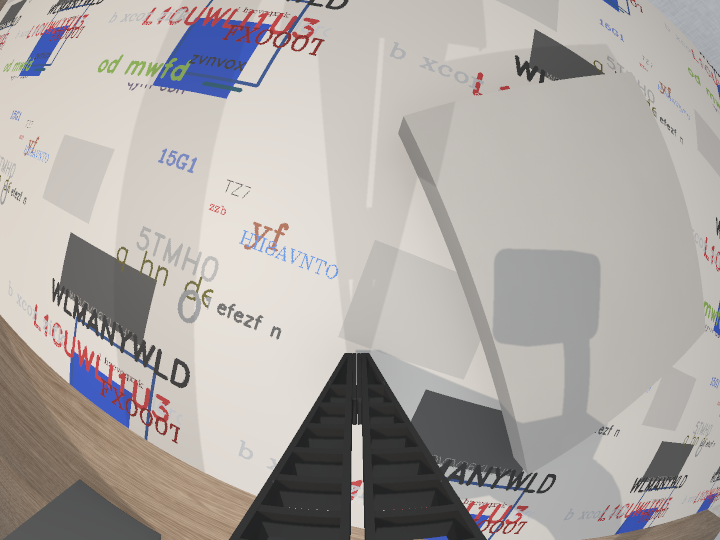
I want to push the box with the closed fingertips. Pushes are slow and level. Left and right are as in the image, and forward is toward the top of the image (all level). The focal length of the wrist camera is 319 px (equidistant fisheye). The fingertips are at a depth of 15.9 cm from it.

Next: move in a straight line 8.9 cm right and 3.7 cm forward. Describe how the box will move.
It slides along with almost no turn.

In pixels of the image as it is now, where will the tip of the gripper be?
[519, 292]

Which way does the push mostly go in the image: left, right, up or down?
right

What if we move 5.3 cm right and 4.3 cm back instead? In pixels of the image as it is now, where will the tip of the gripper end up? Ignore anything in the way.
[450, 431]

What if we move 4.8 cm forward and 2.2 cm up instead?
[356, 273]

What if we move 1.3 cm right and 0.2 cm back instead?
[381, 368]
